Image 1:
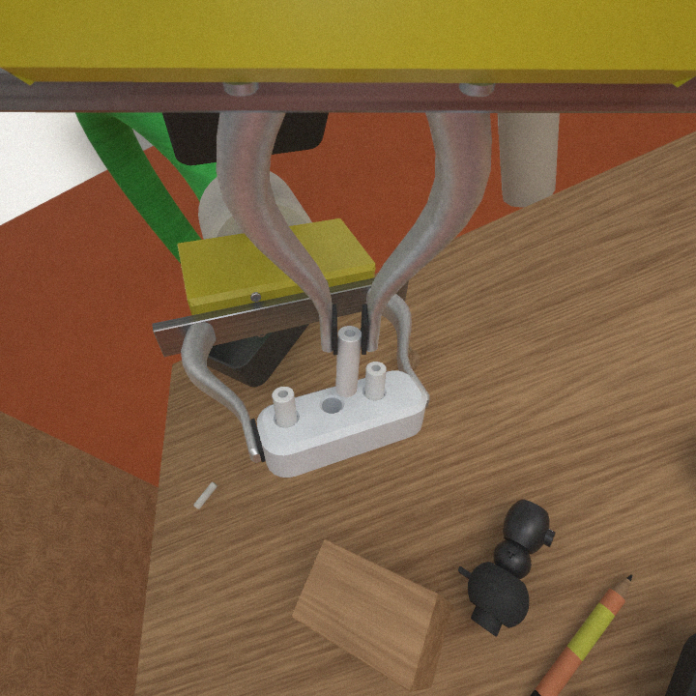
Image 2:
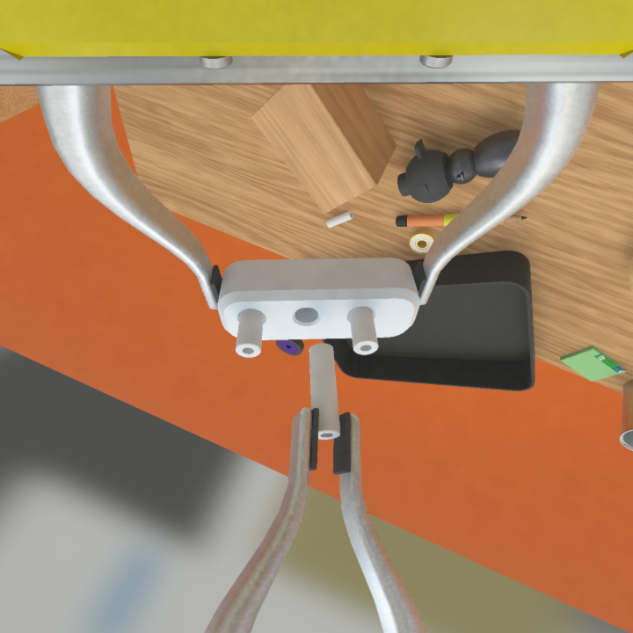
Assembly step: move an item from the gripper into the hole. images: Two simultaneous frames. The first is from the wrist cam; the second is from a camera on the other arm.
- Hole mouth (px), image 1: x=331, y=404
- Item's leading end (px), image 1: x=346, y=388
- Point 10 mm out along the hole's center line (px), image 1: x=331, y=385
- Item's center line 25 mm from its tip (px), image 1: x=349, y=336
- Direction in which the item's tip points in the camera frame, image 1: [-0.04, 0.72, 0.69]
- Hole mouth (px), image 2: x=306, y=317
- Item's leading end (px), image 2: x=321, y=349
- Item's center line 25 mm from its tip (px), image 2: x=326, y=430
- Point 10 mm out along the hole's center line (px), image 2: x=307, y=342
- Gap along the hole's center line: 10 mm
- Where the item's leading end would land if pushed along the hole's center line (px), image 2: x=319, y=323
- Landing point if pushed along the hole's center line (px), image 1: x=346, y=407
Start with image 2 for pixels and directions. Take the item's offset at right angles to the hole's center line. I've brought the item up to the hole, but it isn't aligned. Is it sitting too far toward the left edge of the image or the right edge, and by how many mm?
The right edge, 4 mm
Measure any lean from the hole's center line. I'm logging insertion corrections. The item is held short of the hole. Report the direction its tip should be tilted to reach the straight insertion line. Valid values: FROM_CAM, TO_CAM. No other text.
FROM_CAM
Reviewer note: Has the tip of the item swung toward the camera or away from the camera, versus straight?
The tip has swung 4° toward the camera.
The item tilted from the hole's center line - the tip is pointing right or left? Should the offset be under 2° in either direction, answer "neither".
neither
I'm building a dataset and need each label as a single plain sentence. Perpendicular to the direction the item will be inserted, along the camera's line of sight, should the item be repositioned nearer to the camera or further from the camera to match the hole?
It should be repositioned nearer to the camera.
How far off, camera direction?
4 mm too far from the camera.
